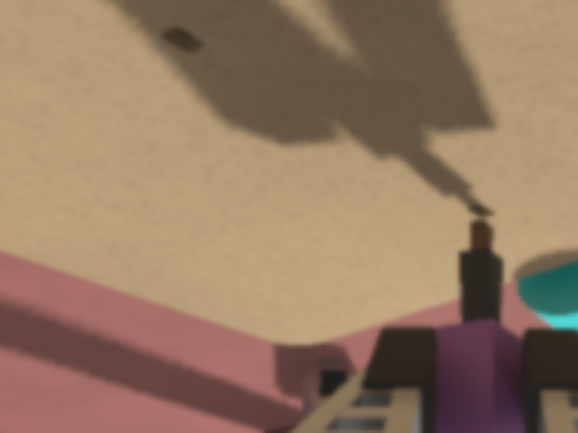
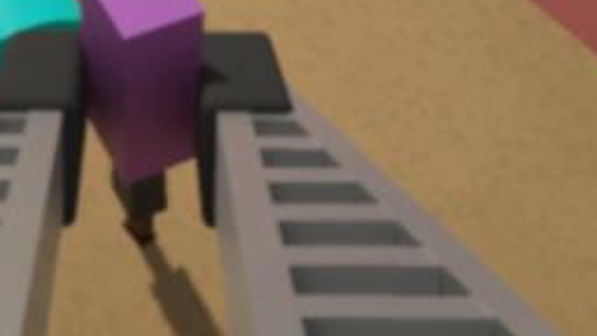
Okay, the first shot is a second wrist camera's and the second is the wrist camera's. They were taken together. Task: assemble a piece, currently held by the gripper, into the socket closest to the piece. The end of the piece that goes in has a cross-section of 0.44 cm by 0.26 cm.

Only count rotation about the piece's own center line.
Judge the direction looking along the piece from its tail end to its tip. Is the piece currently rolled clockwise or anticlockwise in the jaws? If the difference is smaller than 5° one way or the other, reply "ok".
anticlockwise

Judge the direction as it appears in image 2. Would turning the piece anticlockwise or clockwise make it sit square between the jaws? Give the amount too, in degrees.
clockwise, 25°

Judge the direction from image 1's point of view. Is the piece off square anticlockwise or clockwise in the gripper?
anticlockwise
